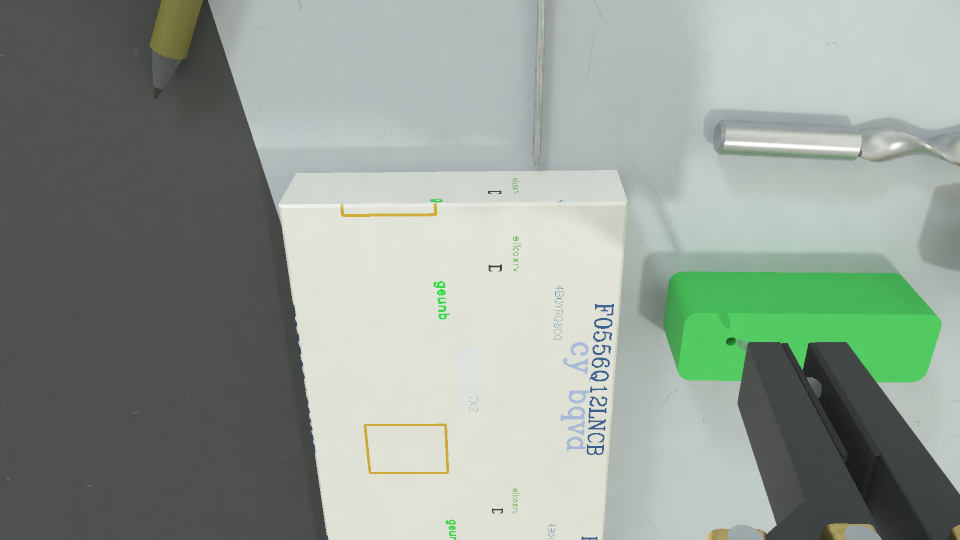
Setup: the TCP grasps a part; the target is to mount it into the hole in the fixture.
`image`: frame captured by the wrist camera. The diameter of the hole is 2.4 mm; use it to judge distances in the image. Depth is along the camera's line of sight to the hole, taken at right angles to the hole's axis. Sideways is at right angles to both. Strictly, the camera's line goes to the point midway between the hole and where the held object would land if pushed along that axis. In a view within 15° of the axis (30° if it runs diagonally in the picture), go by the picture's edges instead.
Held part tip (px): (737, 340)
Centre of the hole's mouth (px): (731, 341)
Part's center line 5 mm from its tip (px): (743, 344)
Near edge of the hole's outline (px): (729, 337)
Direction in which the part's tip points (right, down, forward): [0.03, -0.10, 0.99]
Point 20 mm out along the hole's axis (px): (754, 392)
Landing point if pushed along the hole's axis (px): (733, 332)
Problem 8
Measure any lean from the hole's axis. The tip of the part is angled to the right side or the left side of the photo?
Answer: It is angled to the left side.
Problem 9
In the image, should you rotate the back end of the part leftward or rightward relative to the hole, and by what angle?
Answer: Leftward, 10°
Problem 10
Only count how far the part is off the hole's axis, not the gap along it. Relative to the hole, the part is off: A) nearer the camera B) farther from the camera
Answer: A
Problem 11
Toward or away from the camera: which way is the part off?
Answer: Toward the camera
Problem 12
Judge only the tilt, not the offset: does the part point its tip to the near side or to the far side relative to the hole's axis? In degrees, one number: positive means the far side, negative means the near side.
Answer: +21
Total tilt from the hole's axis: 23 degrees
